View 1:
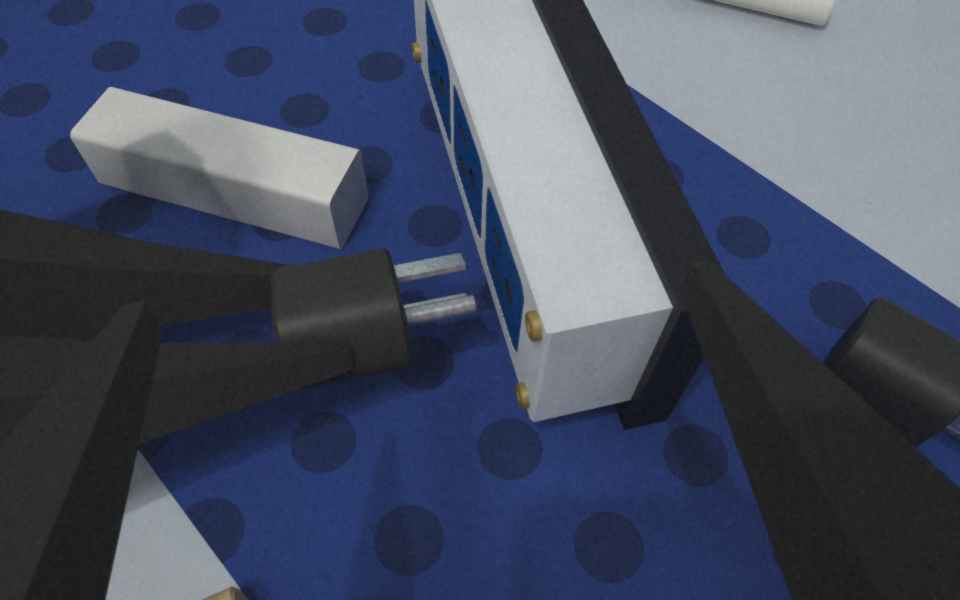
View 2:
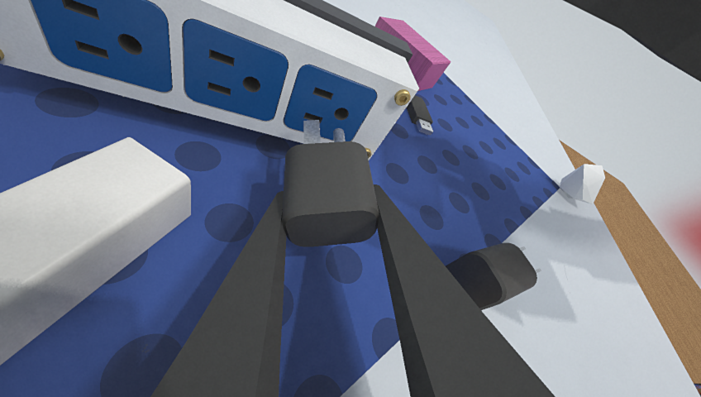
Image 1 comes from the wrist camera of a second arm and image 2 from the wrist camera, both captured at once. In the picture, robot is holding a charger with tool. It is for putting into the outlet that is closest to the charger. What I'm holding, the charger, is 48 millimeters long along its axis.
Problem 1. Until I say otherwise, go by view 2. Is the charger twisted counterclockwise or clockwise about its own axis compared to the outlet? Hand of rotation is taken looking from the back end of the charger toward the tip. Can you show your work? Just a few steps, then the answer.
Across its tip, its midline runs from (305, 133) to (343, 131)
Matched to the outlet, that would run from (306, 127) to (342, 137)
So it's rolled about 24° counterclockwise
So: counterclockwise

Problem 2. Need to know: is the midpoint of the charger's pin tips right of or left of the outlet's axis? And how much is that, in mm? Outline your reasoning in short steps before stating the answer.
Tip at (324, 132), outlet at (329, 110)
Gap along the axis ≈ 8.1 mm
Pushed straight in, it lands at (324, 120)
Its miss has a component of 6.0 px left
Scale that way ≈ 2.25 px/mm
Offset = 6.0 / 2.25 = 2.7 mm
So: left, 2.7 mm

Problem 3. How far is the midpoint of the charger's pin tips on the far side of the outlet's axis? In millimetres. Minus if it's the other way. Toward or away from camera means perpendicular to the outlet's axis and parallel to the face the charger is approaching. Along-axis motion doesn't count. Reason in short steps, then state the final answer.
View 2: tip at (324, 132), outlet at (329, 110)
View 1: tip at (470, 291), outlet at (502, 272)
Let g be the gap along the axis, d the offset away from view 2's camera, and s the offset to the right in view 2
s ≈ -2.7 mm
In view 2 it looks 9.2 mm out along the axis: 0.58 g + 0.82 d + 0.02 s = 9.2
In view 1 it looks 8.9 mm out along the axis: 0.98 g + 0.1 d - 0.16 s = 8.9
Solving: g = 8.1 mm, d = 5.6 mm
So: 5.6
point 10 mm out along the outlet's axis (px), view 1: (463, 279)
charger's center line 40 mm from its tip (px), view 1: (316, 322)
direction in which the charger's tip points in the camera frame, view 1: [0.97, -0.20, 0.15]
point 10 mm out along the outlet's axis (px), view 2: (330, 124)
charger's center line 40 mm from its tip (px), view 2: (330, 208)
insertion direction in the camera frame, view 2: [-0.11, -0.80, 0.58]
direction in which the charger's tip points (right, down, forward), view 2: [-0.11, -0.81, 0.58]
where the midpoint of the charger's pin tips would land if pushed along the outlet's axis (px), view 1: (500, 285)
